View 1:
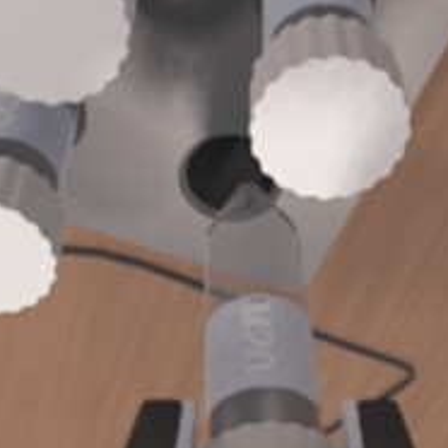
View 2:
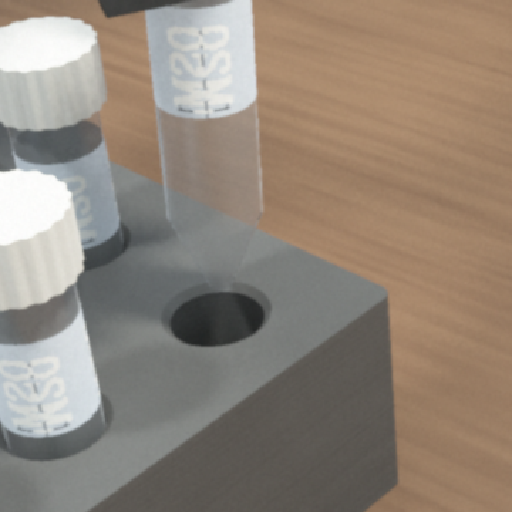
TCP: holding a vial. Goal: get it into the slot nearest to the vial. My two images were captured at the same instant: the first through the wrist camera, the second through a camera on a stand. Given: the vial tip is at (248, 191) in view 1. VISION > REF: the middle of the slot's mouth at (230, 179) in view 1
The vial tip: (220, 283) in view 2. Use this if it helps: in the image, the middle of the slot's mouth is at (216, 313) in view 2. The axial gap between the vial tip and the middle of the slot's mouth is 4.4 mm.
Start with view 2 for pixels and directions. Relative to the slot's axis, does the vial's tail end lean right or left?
Right

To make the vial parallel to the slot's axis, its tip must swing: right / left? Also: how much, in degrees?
Right, 3°

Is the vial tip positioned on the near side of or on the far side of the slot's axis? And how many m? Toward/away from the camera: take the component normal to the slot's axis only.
Far side, 0.0031 m
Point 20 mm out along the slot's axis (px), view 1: (229, 240)
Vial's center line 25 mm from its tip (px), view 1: (254, 277)
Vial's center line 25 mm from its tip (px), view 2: (211, 167)
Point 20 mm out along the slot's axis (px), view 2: (203, 224)
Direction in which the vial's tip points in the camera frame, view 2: [0.01, 0.78, 0.63]
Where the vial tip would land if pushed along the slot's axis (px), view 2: (223, 302)
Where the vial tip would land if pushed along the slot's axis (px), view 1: (248, 178)

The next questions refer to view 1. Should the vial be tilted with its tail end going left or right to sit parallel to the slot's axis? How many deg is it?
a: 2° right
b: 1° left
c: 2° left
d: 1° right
c

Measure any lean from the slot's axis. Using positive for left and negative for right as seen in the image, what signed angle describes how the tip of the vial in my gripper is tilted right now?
2°
